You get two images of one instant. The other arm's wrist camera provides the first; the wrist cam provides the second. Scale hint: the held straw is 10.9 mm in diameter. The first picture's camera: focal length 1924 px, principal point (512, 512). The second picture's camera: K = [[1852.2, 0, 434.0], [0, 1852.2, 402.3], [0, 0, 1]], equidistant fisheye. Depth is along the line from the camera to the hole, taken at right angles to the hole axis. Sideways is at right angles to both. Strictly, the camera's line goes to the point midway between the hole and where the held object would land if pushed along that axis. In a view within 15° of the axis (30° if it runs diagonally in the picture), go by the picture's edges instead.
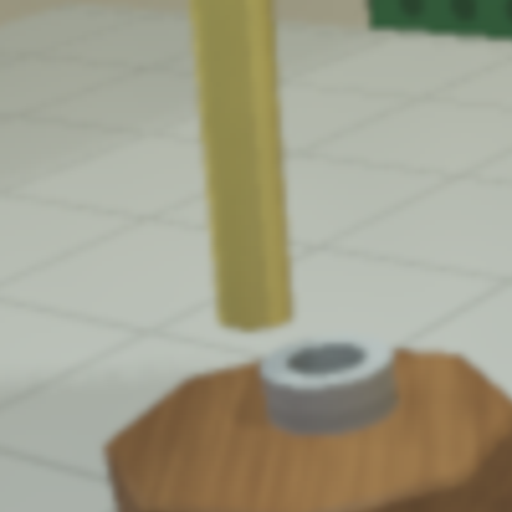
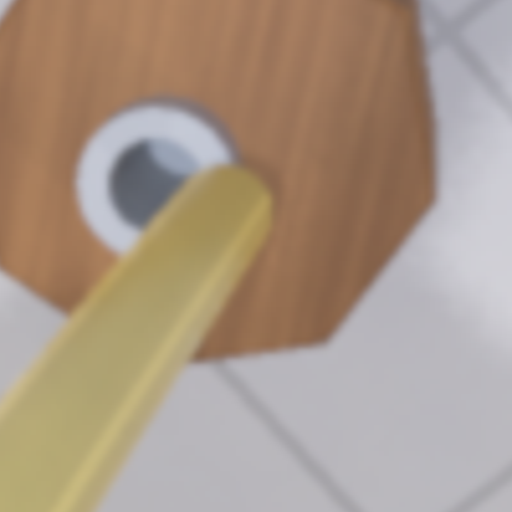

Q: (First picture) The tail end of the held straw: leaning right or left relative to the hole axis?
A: right

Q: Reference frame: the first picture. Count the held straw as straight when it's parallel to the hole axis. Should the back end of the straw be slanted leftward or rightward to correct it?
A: It should be slanted leftward.
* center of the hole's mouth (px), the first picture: (326, 359)
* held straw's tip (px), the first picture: (255, 317)
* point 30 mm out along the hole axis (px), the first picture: (297, 154)
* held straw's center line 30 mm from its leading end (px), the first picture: (239, 105)
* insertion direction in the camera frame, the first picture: [0.09, 0.88, 0.46]
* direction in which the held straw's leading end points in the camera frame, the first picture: [0.01, 0.89, 0.45]
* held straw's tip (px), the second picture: (224, 211)
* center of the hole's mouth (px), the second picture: (156, 186)
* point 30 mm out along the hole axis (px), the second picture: (113, 257)
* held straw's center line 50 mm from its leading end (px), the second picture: (120, 353)
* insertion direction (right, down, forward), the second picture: [0.00, -0.35, 0.94]
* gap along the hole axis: 8 mm
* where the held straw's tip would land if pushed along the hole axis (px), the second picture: (232, 194)
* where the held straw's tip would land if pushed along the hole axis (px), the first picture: (263, 367)
